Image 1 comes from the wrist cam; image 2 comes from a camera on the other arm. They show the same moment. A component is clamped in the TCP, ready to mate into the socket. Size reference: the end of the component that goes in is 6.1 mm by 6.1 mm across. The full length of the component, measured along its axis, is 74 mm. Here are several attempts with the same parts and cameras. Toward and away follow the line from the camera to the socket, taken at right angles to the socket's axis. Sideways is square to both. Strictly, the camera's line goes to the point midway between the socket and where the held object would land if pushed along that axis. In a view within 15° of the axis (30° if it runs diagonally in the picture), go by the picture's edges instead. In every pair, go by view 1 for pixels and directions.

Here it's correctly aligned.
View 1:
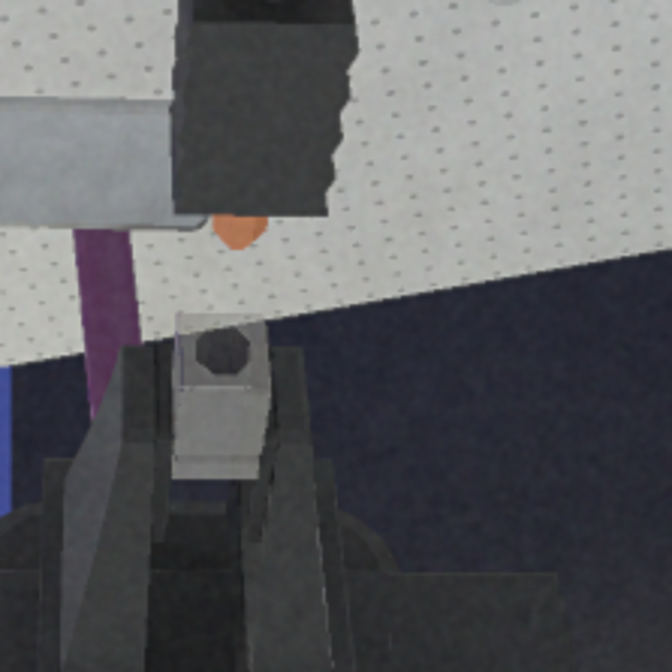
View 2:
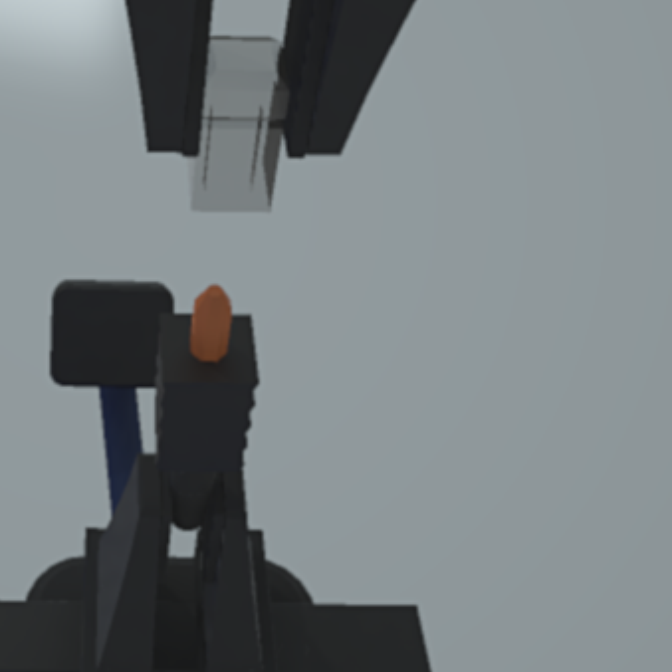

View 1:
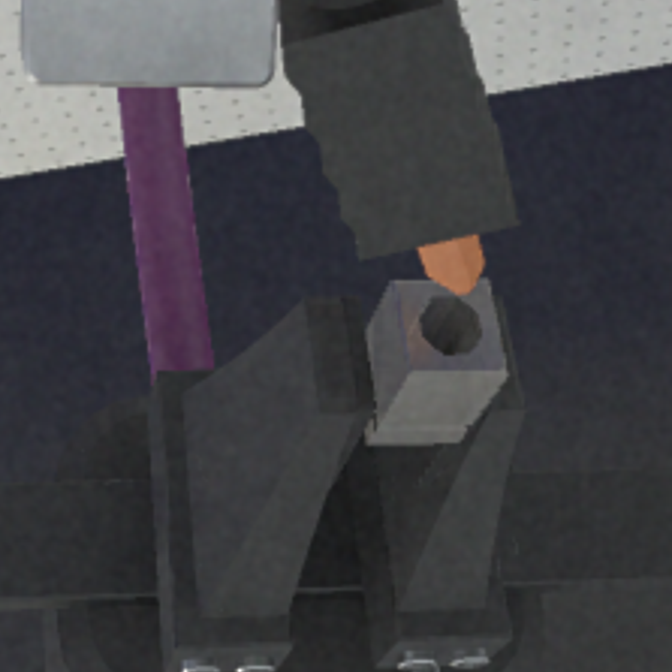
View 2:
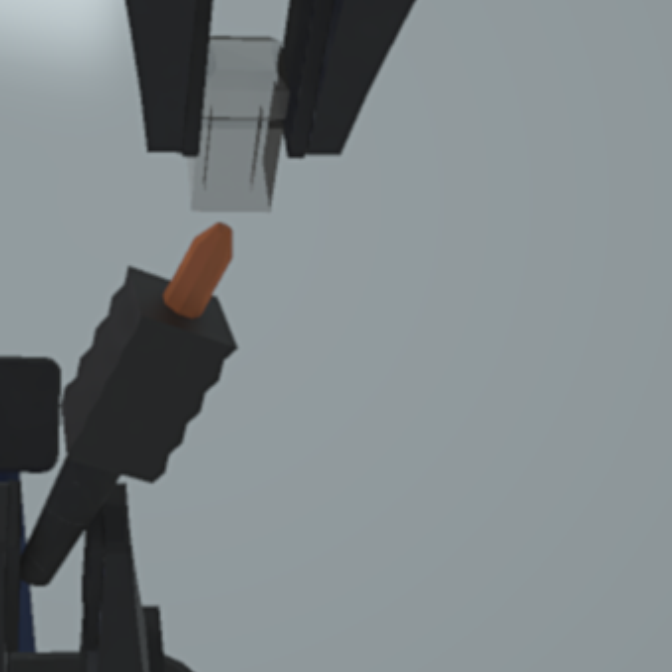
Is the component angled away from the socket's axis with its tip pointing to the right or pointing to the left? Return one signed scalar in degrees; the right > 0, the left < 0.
+31
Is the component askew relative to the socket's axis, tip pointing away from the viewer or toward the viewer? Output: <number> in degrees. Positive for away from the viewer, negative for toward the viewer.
-1
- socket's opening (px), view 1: (450, 325)
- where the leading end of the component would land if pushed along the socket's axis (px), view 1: (448, 309)
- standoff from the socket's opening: 6.4 mm

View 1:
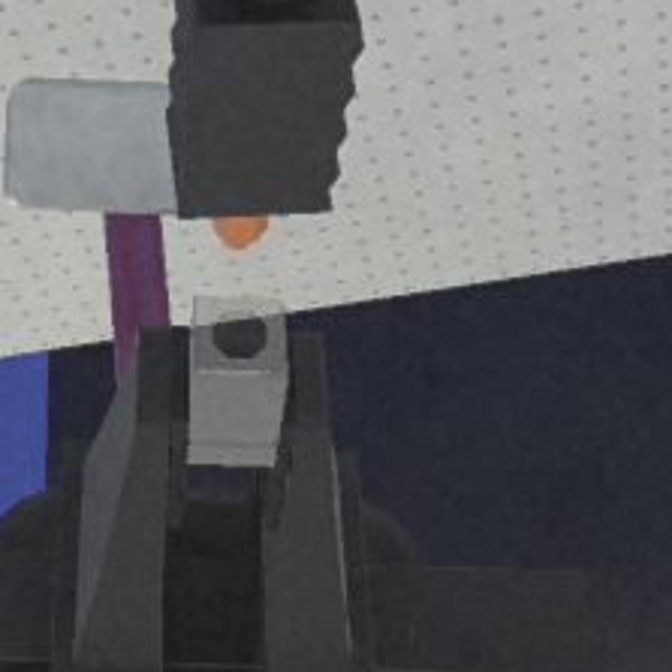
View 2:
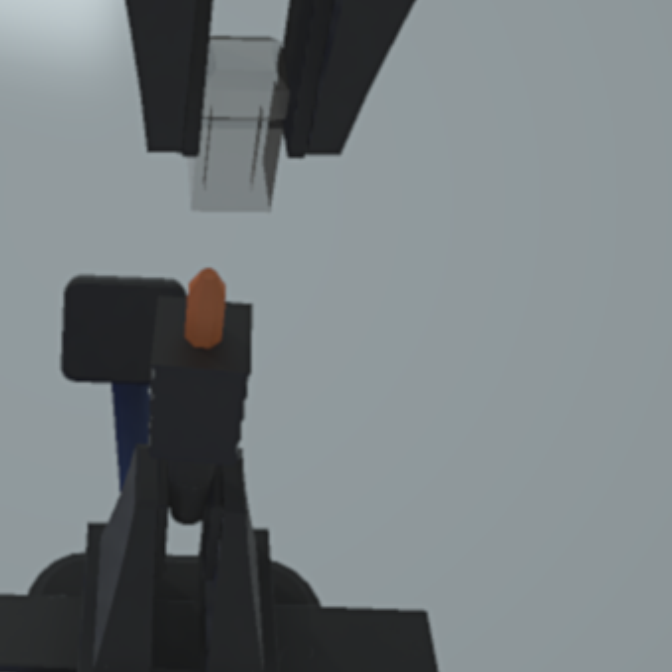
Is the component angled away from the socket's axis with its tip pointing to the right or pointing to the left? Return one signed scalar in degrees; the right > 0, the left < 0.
-1
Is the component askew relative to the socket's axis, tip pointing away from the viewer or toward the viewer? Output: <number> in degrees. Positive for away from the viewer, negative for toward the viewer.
0
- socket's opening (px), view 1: (239, 334)
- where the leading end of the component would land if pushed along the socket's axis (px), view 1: (228, 327)
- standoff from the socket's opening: 17.9 mm

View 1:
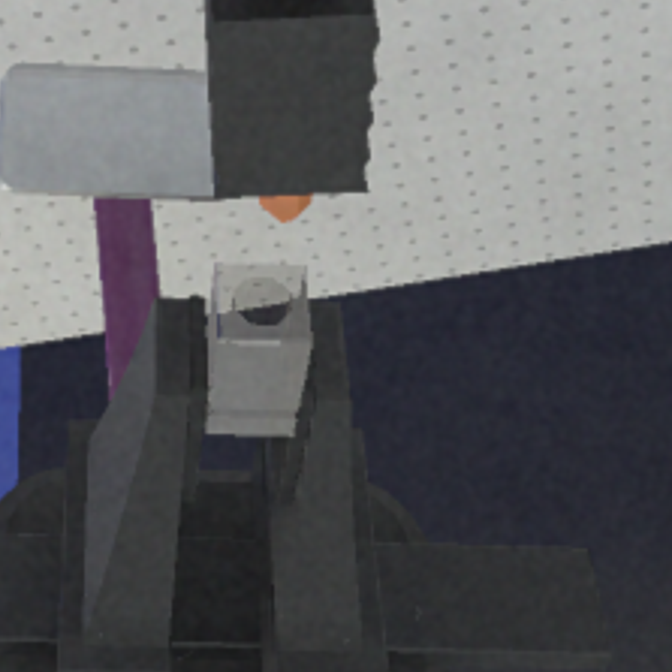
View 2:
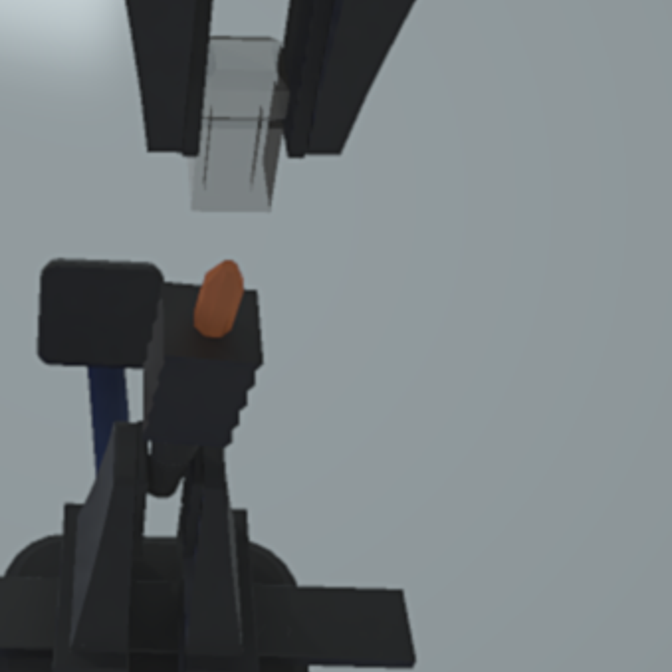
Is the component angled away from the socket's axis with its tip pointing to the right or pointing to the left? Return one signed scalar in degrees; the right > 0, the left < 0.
+5
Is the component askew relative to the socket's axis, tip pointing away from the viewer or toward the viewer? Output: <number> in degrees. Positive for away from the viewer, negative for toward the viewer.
+5
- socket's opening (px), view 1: (262, 300)
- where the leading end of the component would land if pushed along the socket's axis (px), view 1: (272, 283)
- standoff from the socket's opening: 14.2 mm

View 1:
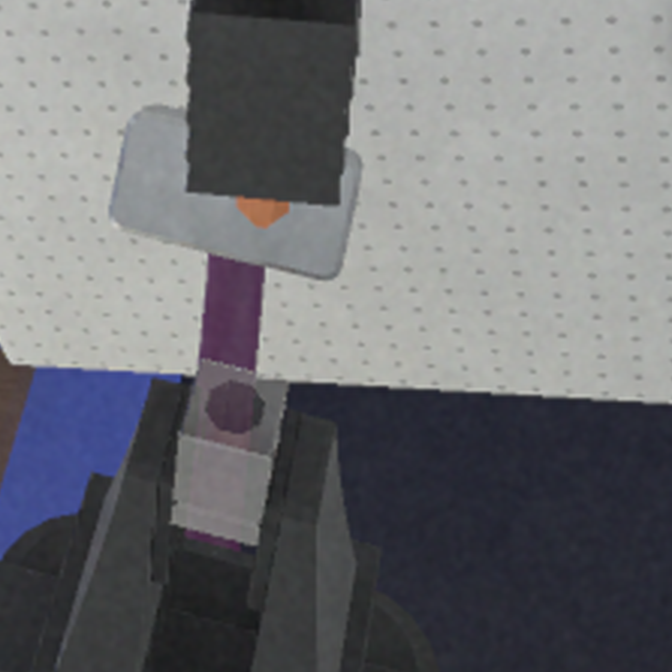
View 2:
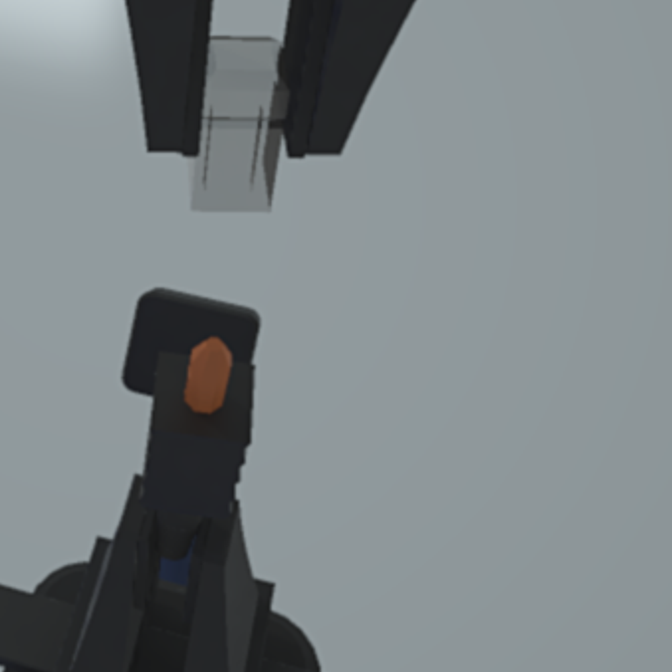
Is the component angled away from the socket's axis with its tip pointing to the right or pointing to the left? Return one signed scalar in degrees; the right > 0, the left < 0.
+2
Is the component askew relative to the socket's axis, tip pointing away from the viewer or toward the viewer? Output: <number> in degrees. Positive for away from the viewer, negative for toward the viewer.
+4
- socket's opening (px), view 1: (235, 406)
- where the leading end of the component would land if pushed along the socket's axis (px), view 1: (247, 325)
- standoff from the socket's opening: 22.2 mm

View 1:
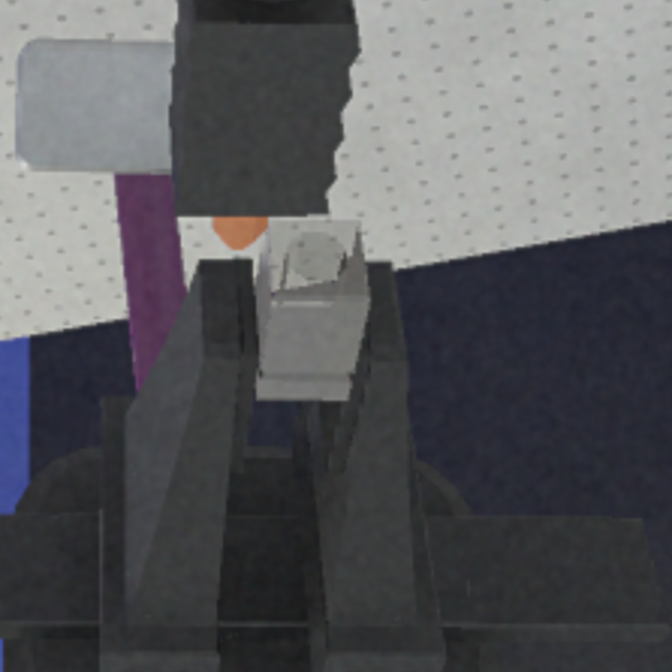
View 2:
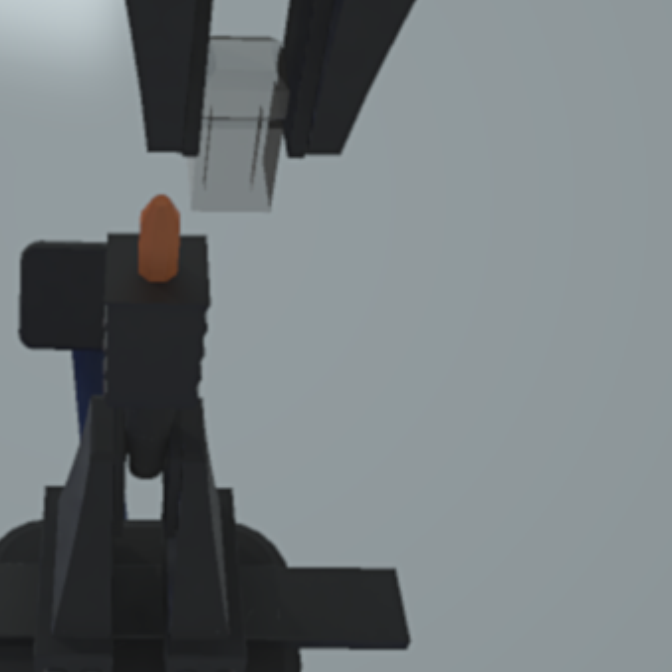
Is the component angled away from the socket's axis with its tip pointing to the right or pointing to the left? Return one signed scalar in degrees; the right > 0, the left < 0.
0
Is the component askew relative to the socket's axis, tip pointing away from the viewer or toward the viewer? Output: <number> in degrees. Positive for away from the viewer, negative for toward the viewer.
0
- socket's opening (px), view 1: (316, 256)
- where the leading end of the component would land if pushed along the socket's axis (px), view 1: (235, 256)
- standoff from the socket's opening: 2.9 mm
